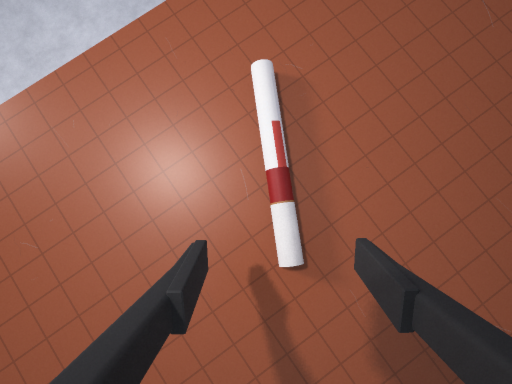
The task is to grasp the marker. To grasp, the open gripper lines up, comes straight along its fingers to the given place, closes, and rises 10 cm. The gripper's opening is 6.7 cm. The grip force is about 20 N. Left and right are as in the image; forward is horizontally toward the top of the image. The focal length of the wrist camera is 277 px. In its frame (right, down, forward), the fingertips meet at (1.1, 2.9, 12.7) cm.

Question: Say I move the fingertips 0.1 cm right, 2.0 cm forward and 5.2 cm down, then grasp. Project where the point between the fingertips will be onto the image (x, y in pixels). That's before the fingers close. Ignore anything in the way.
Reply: (275, 216)

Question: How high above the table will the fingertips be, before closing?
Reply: 1.1 cm

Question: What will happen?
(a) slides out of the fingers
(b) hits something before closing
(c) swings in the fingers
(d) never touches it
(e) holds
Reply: e

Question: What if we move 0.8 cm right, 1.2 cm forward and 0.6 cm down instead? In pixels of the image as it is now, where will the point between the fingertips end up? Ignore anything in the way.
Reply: (296, 228)

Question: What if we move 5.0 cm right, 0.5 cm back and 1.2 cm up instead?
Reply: (404, 269)
